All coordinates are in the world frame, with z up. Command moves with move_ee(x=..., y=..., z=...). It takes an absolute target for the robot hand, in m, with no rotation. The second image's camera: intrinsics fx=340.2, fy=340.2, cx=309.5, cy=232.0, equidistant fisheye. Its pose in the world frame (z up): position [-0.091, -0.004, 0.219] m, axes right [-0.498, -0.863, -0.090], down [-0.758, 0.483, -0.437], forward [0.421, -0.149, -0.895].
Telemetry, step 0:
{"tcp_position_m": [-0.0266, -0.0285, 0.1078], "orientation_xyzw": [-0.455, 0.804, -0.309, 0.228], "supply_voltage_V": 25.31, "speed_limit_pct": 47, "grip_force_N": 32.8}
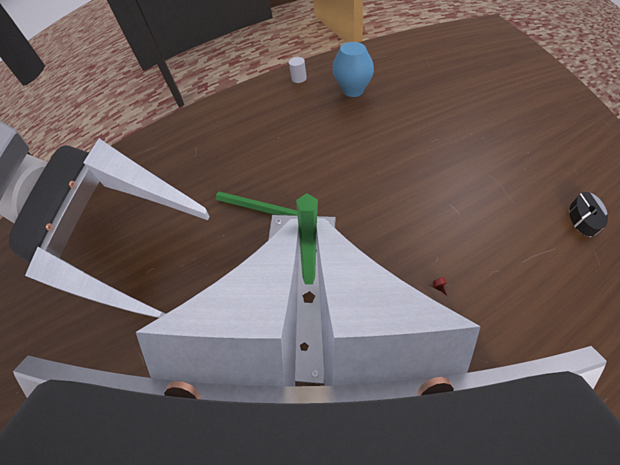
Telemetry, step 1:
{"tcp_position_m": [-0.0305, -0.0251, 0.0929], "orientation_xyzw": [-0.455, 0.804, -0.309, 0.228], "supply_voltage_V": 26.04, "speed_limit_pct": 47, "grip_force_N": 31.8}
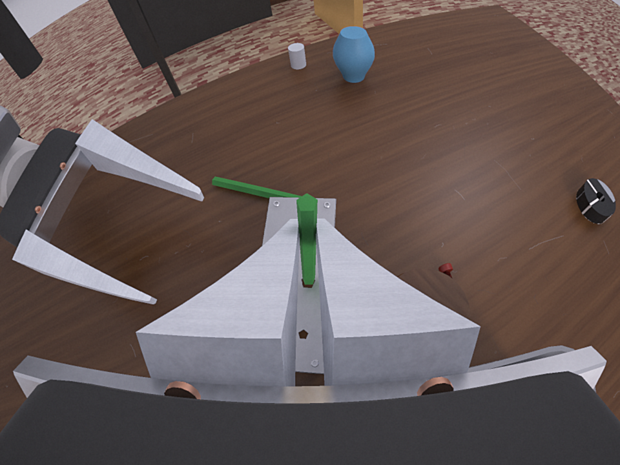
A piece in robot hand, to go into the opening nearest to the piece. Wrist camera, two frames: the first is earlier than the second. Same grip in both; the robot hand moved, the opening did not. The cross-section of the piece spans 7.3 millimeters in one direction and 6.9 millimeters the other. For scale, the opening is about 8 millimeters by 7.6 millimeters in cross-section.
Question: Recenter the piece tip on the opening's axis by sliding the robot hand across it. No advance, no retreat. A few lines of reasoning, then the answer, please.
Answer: Now at [-0.0305, -0.0251, 0.0929]
Move by [-0.0005, 0.0010, 0.0000]
x: -0.0305 - 0.0005 = -0.0310
y: -0.0251 + 0.0010 = -0.0241
z: 0.0929 + 0.0000 = 0.0929
So: move_ee(x=-0.0310, y=-0.0241, z=0.0929)
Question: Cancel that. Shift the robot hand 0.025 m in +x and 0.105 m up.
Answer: move_ee(x=-0.0055, y=-0.0251, z=0.1979)
